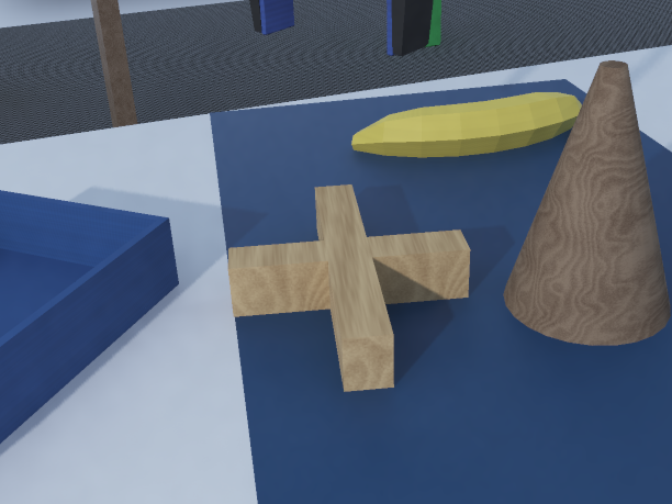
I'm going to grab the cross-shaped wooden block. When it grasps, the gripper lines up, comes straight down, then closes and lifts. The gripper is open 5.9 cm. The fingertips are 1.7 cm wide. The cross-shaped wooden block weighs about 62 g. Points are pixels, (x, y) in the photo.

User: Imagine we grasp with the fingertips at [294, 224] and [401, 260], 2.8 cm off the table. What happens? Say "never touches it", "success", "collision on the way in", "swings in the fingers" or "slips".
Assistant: never touches it
